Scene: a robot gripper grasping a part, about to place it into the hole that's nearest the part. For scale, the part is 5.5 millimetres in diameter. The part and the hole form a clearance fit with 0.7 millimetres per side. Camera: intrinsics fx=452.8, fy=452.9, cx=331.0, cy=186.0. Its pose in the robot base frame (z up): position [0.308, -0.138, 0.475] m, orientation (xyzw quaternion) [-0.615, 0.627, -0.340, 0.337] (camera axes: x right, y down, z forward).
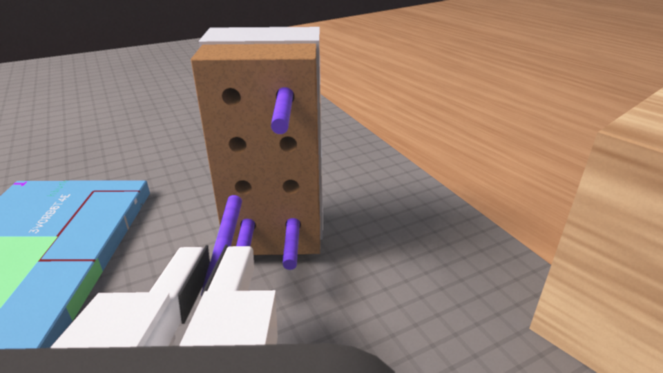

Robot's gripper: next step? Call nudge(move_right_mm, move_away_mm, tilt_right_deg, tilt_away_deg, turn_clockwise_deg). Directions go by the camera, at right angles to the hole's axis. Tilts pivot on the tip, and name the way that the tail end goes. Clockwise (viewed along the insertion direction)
nudge(1.6, 0.4, 0, -11, 0)
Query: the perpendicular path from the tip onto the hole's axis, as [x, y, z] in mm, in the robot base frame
[0.0, -1.4, -0.9]
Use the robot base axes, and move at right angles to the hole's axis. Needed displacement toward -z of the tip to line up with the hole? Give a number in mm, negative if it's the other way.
1
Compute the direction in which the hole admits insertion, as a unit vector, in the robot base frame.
[1.00, 0.00, 0.00]
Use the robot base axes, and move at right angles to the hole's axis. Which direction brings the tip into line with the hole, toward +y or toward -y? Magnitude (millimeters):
1 mm -y
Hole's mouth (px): [243, 187]
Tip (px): [235, 200]
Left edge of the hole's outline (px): [234, 185]
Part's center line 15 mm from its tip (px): [227, 229]
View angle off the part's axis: 47 degrees
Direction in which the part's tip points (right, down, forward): [0.04, -0.69, 0.72]
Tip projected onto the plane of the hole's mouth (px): [239, 185]
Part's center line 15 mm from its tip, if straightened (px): [228, 223]
